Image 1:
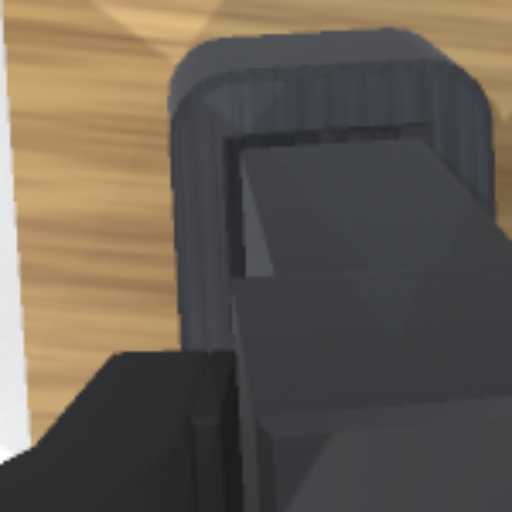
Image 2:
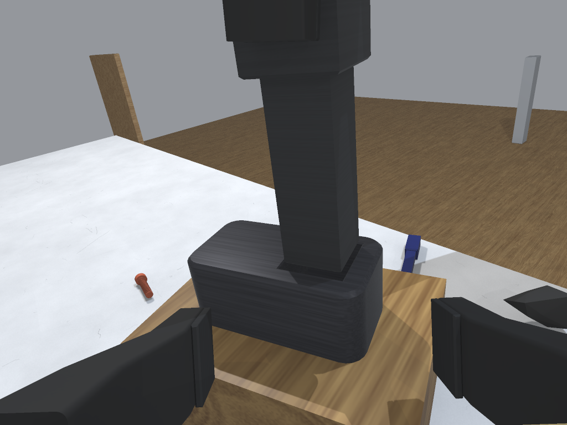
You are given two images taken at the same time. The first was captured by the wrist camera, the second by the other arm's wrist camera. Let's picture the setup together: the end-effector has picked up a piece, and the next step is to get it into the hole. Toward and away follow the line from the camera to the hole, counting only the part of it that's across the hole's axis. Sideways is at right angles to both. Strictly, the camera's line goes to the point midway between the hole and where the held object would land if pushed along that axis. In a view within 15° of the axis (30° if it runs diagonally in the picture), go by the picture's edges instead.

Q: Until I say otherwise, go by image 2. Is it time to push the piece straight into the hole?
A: Yes. It's lined up and straight, so guide it straight in.
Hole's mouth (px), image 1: (333, 233)
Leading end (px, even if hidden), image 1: (334, 230)
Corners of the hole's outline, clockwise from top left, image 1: (225, 139), (430, 126), (437, 324), (236, 340)
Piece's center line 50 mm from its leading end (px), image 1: (394, 363)
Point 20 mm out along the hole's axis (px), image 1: (352, 277)
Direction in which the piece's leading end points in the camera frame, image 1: [-0.11, -0.10, 0.99]
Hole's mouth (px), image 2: (321, 255)
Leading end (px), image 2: (322, 253)
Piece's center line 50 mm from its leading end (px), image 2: (313, 132)
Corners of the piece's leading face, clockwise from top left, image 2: (309, 236), (355, 243), (339, 272), (288, 263)
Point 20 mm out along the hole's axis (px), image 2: (318, 211)
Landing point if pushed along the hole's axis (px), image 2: (323, 255)
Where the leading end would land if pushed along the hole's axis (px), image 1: (332, 227)
